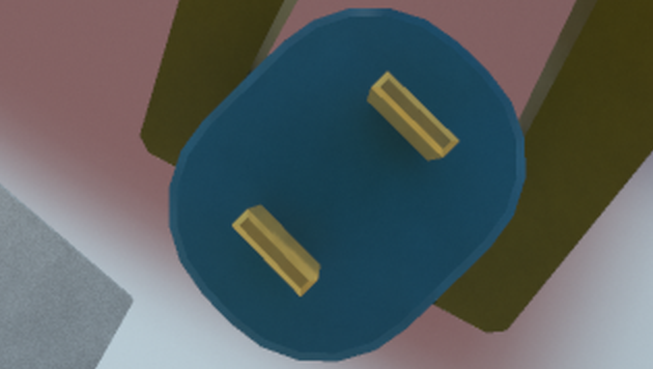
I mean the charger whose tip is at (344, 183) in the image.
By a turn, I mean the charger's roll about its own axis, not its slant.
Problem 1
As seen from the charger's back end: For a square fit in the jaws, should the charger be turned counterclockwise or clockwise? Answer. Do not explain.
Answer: clockwise

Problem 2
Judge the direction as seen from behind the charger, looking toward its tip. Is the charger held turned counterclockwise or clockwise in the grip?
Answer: counterclockwise

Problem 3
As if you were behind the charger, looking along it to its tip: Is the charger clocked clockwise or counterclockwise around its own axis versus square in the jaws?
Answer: counterclockwise
